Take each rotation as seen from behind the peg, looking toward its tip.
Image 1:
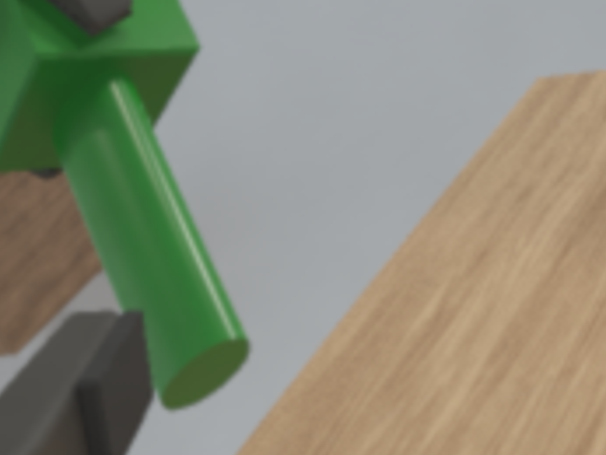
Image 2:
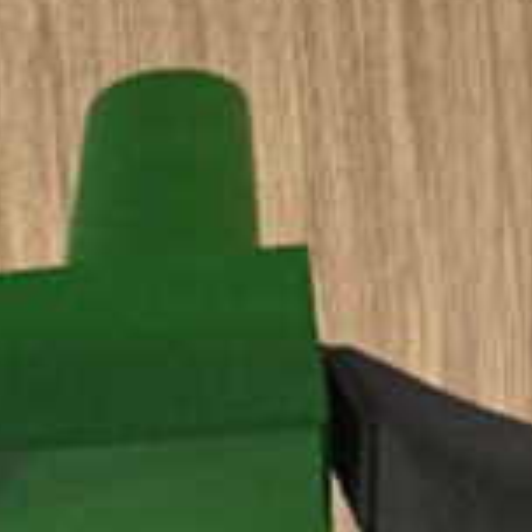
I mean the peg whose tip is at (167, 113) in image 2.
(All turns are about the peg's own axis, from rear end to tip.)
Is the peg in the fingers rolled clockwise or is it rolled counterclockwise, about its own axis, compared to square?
counterclockwise

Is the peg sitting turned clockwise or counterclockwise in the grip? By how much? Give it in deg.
6 deg counterclockwise

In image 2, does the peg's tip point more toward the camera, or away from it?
away

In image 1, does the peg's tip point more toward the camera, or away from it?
toward
